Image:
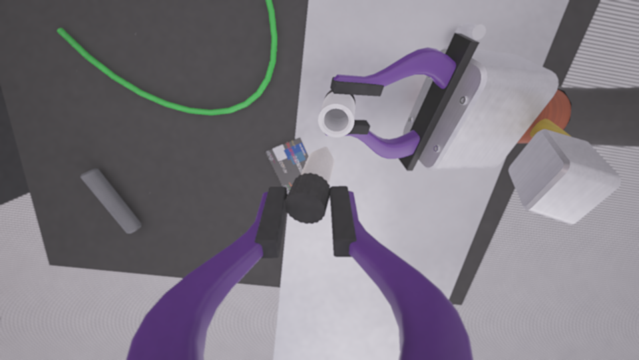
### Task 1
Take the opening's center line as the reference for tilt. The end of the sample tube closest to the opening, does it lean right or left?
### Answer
It leans right.
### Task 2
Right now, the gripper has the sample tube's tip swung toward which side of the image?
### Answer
Right
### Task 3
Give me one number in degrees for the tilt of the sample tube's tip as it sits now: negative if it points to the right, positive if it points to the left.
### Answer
-4°
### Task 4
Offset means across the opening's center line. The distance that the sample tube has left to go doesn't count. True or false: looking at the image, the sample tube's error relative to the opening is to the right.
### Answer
False
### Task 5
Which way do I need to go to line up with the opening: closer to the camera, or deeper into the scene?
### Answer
Closer to the camera.
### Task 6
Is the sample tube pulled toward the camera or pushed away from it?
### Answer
pushed
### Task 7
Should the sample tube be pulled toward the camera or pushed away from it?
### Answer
pulled
